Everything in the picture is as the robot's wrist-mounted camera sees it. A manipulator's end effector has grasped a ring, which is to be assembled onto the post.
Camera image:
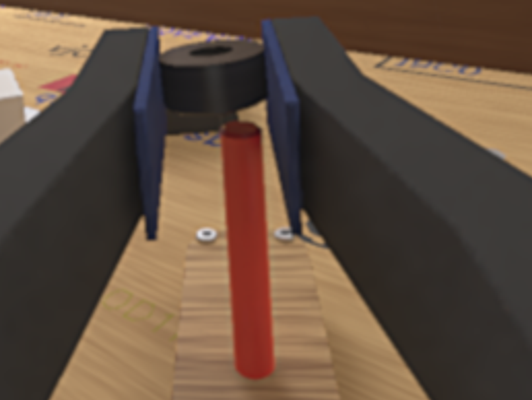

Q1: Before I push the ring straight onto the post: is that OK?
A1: Not yet. Swing the ring's tail end 2.9 degrees to the right and 2.5 degrees nearer to the camera, pivoting on its leading end. Move the ring 4.4 mm to the right and 1.9 mm nearer to the camera. Then slide it straight on.
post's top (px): (240, 126)
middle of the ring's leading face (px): (216, 98)
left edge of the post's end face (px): (223, 127)
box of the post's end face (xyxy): [223, 120, 258, 133]
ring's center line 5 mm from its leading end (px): (213, 73)
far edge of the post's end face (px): (240, 120)
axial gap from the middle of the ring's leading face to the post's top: 5.1 mm
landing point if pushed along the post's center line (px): (217, 124)
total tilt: 3.9 degrees
